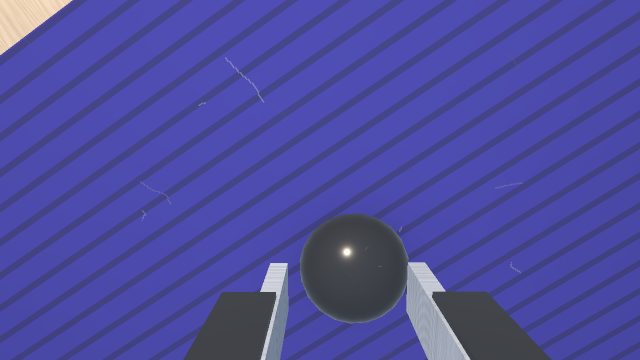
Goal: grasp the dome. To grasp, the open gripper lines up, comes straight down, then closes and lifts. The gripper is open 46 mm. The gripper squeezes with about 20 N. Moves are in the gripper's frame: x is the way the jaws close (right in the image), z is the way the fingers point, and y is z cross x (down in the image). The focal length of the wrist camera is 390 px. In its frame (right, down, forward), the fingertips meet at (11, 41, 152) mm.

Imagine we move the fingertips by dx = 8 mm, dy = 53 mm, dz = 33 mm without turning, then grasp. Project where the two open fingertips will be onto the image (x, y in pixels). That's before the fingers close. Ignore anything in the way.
(312, 358) and (405, 358)

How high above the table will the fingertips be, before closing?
14 mm

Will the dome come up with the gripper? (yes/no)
no
